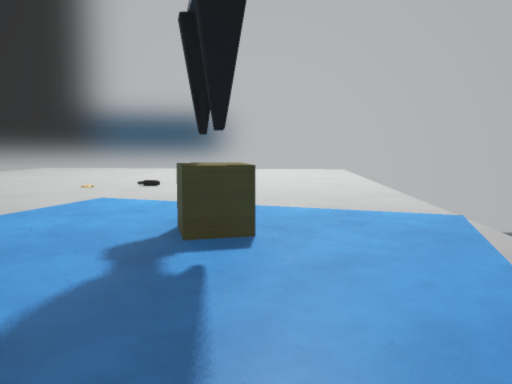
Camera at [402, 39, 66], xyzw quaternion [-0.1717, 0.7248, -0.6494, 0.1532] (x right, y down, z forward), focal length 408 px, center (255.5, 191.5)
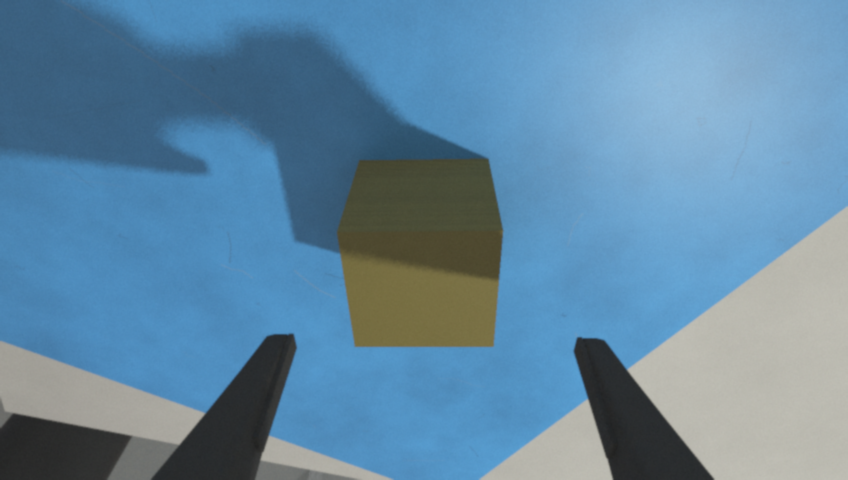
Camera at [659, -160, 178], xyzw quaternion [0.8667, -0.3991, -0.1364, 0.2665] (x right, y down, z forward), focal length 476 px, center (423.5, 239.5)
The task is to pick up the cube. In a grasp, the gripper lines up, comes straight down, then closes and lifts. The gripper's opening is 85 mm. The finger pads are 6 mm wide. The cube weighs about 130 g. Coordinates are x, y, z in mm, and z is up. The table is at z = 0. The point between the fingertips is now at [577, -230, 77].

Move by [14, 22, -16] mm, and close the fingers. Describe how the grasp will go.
The fingers miss it, and close on air.

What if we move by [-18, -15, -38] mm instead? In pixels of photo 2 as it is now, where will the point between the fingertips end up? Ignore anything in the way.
[433, 311]

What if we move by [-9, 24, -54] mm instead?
[372, 221]
